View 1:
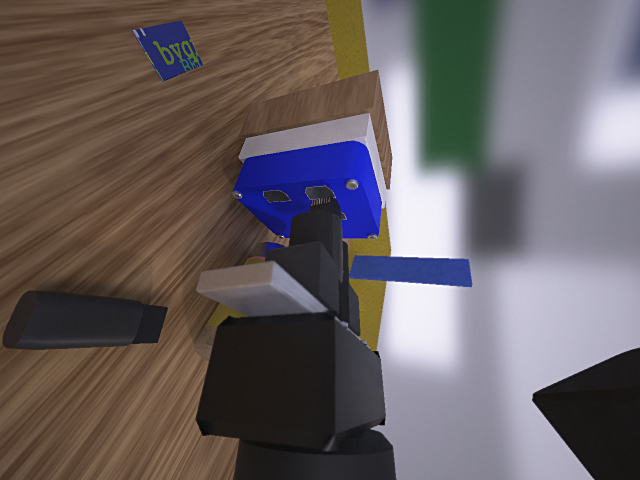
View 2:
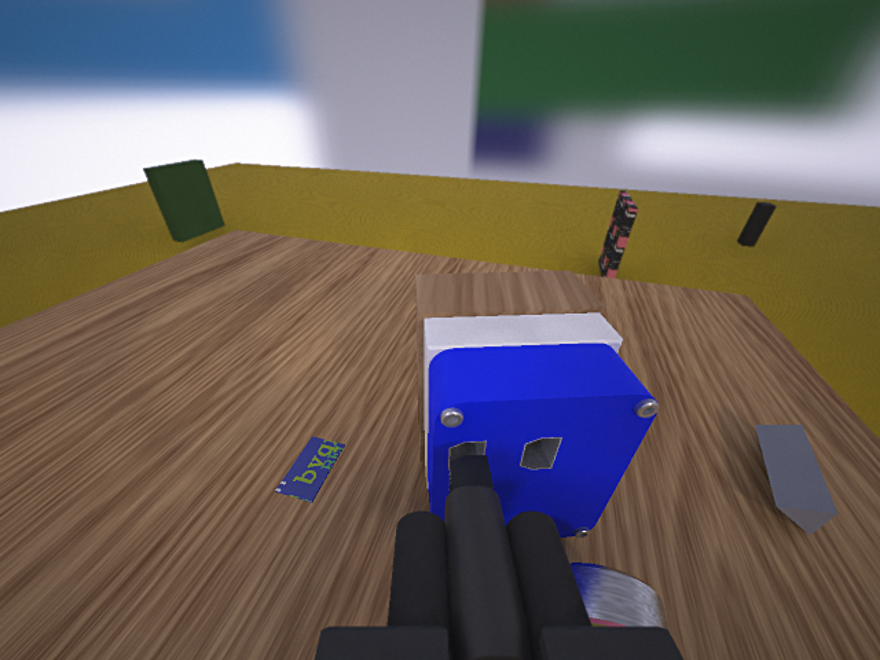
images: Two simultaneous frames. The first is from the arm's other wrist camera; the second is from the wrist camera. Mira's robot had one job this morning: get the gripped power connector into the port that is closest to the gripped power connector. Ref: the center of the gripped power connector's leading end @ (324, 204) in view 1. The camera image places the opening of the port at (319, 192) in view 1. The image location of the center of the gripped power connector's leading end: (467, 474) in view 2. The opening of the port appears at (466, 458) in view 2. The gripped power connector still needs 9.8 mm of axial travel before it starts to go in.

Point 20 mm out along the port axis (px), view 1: (312, 221)
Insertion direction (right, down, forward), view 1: [0.19, -0.89, 0.40]
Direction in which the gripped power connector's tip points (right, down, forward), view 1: [0.04, -0.85, 0.53]
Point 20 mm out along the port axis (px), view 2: (476, 516)
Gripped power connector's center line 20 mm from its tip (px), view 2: (474, 535)
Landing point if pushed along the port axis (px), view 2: (462, 448)
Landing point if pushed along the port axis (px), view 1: (326, 190)

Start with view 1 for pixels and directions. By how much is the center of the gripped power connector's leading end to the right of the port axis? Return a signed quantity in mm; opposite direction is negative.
4.3

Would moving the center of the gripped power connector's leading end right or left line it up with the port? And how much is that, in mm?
Left, 4.3 mm

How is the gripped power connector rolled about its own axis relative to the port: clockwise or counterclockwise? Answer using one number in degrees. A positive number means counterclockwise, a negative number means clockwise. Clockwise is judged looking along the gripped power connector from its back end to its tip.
0

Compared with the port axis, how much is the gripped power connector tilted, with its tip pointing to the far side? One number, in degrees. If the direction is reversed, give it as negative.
8

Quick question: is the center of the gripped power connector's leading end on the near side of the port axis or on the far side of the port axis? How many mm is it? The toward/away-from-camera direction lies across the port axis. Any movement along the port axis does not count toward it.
Near side, 4.0 mm

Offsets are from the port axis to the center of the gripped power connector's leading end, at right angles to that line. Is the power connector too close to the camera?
Yes.

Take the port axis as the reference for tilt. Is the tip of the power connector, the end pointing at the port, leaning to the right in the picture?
No
